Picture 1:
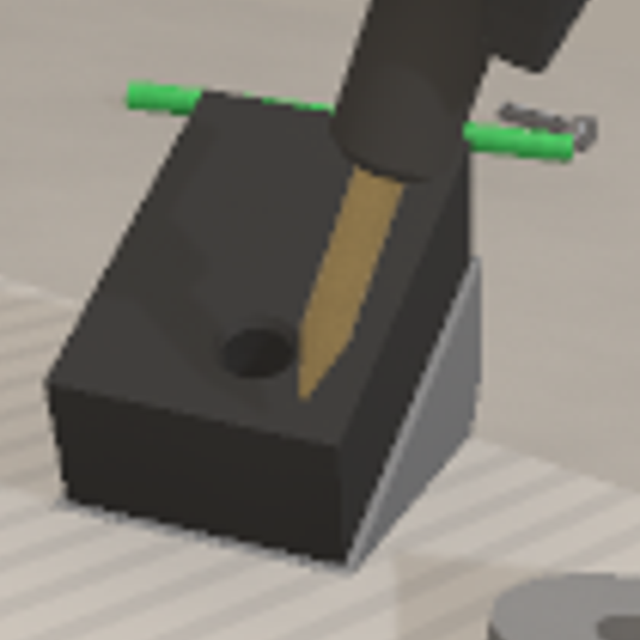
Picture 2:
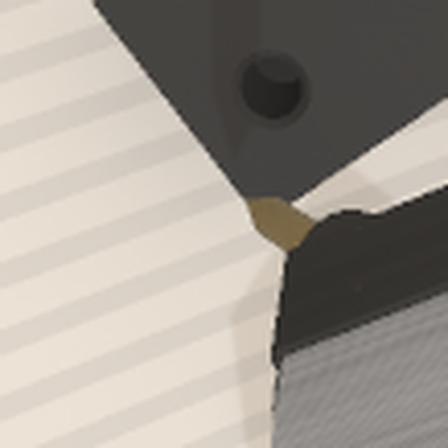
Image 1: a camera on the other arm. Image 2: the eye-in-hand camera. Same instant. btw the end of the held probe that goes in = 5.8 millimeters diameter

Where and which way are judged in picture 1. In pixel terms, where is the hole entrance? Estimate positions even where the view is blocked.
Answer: [256, 346]

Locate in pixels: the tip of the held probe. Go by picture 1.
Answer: [302, 397]

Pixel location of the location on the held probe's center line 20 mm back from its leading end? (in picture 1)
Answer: [354, 247]

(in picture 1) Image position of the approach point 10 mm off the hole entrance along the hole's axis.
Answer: [251, 288]

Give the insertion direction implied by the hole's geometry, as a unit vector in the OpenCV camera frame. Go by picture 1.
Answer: [0.07, 0.61, 0.79]

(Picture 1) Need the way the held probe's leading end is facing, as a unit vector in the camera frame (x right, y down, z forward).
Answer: [-0.28, 0.80, 0.54]

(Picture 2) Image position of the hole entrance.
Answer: [271, 90]

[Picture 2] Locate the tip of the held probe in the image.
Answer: [248, 202]

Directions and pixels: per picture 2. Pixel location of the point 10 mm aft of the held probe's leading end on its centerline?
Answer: [276, 220]

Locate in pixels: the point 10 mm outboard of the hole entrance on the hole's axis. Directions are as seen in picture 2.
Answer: [265, 109]

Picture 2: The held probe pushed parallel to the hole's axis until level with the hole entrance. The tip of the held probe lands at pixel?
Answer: [252, 191]

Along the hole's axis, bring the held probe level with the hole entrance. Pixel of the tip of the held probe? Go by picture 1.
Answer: [304, 427]

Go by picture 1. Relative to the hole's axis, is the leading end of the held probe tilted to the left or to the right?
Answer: left

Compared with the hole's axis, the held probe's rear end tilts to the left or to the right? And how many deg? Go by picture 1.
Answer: right, 21°

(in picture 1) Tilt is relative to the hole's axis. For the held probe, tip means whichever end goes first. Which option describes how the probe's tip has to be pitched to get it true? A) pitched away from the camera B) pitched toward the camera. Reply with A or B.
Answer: A

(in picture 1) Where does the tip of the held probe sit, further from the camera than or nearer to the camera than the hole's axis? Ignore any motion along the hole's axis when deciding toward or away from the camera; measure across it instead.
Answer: nearer

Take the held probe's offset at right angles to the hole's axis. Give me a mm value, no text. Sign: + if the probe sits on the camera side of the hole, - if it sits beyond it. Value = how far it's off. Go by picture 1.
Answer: 14.0

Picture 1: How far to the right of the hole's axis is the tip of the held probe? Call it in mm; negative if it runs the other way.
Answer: 5.1

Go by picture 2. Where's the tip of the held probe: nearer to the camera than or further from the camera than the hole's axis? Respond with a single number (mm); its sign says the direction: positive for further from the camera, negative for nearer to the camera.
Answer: 14.8

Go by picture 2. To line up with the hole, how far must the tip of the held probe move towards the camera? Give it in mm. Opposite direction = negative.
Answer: 14.8
